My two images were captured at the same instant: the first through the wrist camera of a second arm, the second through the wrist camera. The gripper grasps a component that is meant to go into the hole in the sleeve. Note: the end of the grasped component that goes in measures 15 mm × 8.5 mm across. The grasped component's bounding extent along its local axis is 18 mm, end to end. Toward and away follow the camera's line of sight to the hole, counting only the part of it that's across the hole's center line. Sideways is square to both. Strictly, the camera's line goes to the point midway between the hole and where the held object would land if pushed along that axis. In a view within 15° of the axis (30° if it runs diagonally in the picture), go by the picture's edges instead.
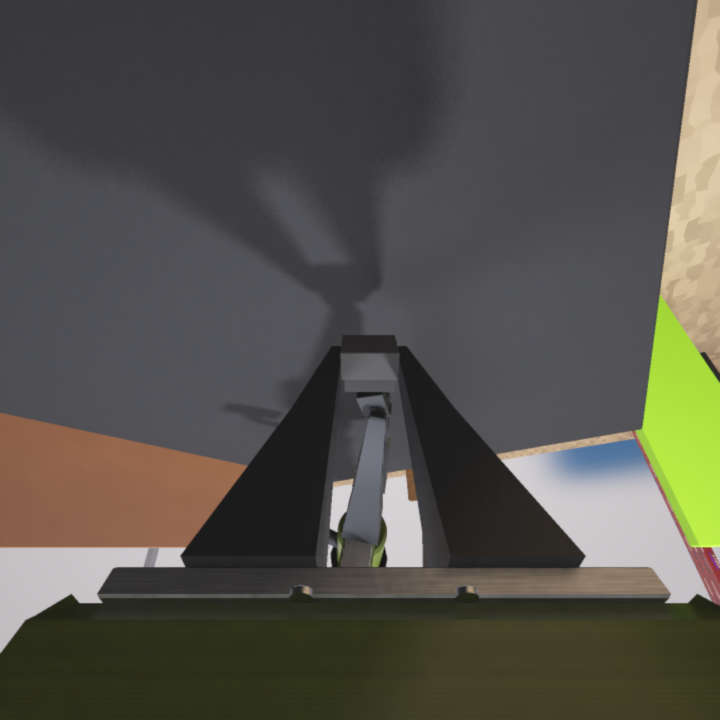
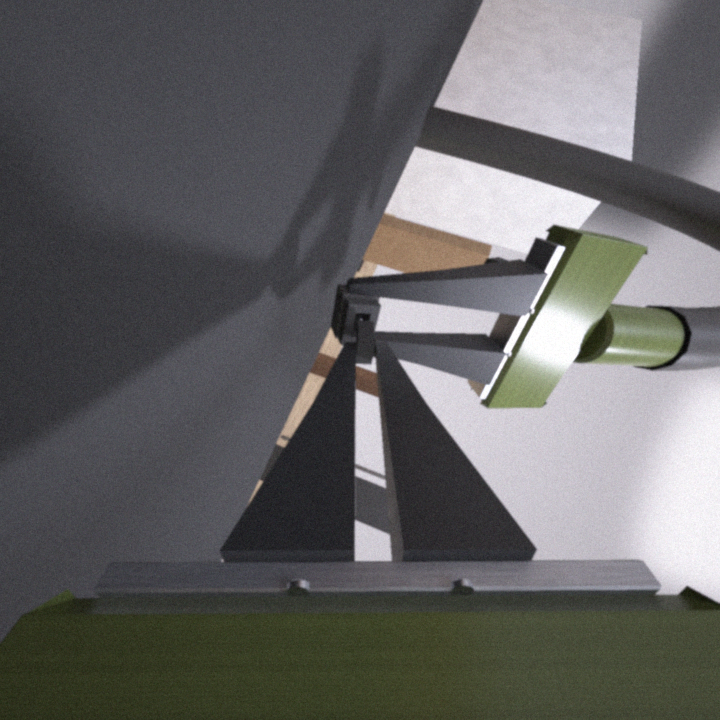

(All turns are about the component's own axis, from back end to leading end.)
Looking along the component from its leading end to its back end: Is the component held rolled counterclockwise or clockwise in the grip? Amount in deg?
5° counterclockwise
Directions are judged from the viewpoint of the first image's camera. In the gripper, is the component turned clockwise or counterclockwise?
Counterclockwise
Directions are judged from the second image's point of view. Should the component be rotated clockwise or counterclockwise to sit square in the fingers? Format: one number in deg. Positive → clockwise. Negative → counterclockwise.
-5
